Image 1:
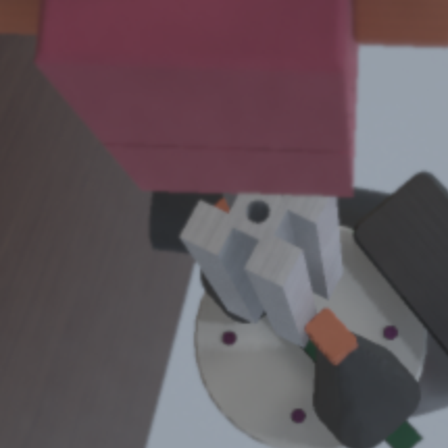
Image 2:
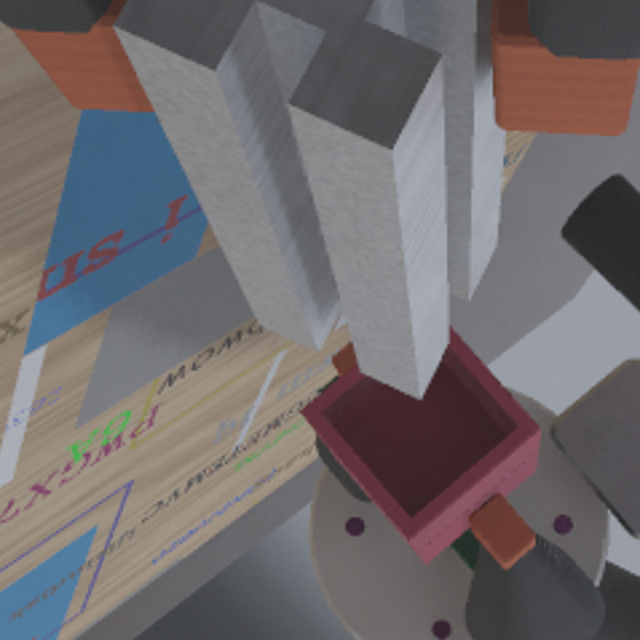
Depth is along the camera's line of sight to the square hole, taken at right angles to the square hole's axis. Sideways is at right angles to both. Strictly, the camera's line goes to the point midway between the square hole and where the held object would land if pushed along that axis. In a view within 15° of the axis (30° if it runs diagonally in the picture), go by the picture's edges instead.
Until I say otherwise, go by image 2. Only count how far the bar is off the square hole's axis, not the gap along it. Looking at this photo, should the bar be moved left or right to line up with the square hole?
It should be moved right.

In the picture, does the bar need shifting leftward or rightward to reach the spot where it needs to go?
It needs shifting rightward.

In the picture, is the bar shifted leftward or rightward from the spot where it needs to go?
It's shifted leftward.

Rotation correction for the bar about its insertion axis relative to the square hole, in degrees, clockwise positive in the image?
+24

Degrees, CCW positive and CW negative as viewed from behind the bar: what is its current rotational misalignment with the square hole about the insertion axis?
24°

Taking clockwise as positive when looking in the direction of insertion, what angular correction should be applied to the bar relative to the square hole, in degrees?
24°

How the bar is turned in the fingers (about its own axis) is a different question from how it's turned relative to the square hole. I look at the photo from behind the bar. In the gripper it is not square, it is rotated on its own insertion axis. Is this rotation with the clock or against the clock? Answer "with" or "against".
with

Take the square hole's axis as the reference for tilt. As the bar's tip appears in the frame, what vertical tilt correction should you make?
Tip tilted up

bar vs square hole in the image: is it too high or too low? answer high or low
high

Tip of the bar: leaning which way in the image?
Left
